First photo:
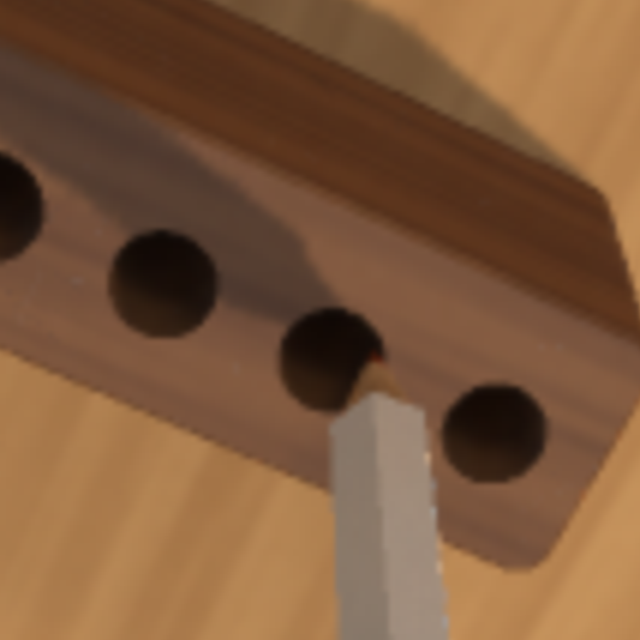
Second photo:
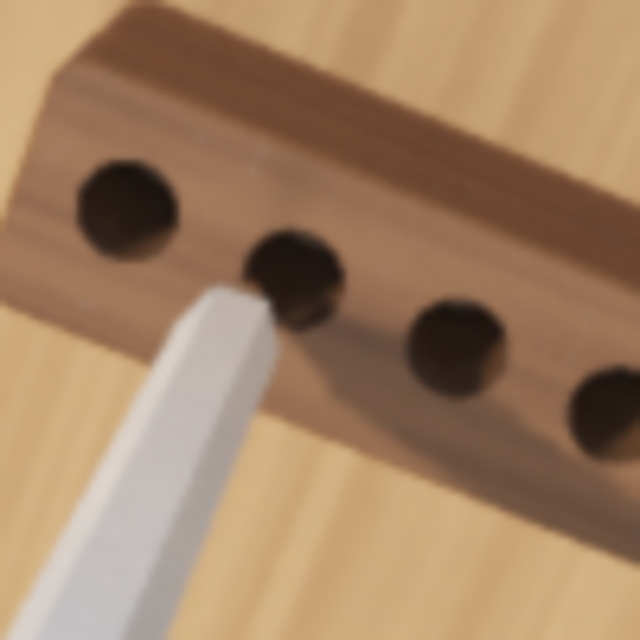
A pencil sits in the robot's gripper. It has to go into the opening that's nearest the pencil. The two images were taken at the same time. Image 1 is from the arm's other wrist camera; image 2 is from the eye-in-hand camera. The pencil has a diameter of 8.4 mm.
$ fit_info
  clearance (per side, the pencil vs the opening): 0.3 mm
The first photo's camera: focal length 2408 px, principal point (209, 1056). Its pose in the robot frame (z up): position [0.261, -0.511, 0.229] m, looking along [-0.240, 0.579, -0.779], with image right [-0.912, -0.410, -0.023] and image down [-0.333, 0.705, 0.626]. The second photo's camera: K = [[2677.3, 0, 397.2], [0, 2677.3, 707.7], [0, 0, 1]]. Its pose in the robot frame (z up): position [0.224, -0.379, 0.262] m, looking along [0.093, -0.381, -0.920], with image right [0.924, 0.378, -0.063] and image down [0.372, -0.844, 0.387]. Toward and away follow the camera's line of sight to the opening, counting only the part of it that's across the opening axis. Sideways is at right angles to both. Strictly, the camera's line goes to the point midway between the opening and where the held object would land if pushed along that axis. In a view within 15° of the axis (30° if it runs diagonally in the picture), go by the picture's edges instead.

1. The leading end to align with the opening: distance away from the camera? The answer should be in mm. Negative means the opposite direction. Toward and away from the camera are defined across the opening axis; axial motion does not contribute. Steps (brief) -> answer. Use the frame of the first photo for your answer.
The first photo: leading end at (373, 357), opening at (331, 361)
The second photo: leading end at (252, 286), opening at (293, 280)
Let g be the gap along the axis, d the offset away from the first photo's camera, and s the offset to the right in the first photo
s ≈ 3.5 mm
In the first photo it looks -0.1 mm out along the axis: 0.39 g + 0.92 d - 0.02 s = -0.1
In the second photo it looks 1.8 mm out along the axis: 0.26 g - 0.84 d + 0.48 s = 1.8
Solving: g = 0.2 mm, d = -0.1 mm
So: 0.1
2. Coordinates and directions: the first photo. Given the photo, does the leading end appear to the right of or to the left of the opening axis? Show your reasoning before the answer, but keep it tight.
Leading end at (373, 357), opening at (331, 361)
Gap along the axis ≈ 0.2 mm
Pushed straight in, it lands at (373, 356)
Its miss has a component of 42.5 px to the right
Scale that way ≈ 12.04 px/mm
Offset = 42.5 / 12.04 = 3.5 mm
So: right
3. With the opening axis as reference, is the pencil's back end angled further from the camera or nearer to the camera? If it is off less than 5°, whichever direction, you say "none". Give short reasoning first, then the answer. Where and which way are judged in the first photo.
If it were straight, the pencil would be seen about 23° from end-on
It's seen about 23° from end-on
Its back end leans 23 - 23 = 0°
So: none
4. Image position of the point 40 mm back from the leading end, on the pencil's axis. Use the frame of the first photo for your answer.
(391, 588)
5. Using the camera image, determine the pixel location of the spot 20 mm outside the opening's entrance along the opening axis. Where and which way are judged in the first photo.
(335, 467)
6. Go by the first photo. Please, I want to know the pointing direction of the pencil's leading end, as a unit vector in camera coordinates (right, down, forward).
[0.02, -0.63, 0.78]
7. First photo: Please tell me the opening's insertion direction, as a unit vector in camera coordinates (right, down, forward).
[0.02, -0.63, 0.78]
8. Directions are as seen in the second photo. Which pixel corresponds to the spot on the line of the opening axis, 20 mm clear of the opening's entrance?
(268, 340)
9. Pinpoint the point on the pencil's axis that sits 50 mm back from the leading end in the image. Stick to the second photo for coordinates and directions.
(171, 460)
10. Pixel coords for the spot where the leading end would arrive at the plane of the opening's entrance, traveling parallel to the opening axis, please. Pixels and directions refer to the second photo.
(253, 285)
